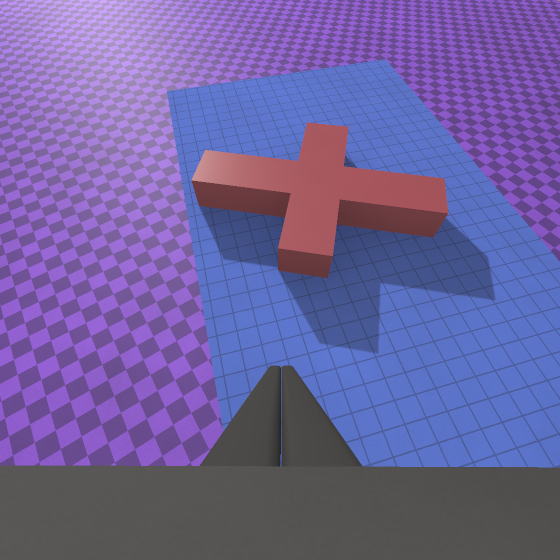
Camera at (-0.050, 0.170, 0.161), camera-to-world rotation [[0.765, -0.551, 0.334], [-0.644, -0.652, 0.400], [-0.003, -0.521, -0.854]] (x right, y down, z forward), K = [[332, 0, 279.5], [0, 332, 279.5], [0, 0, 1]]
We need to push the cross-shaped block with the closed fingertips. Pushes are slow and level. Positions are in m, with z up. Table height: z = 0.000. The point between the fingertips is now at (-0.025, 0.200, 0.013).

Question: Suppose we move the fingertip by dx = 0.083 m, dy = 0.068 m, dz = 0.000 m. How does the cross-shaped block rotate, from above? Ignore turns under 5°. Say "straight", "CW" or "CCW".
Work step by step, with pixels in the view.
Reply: The push goes from (281, 378) to (312, 204).
In the view, it goes mostly up.
The center of mass is at (316, 192).
The push's line passes through the center of mass.
Pushing up, through the center of mass, slides it with almost no turn.
Answer: straight
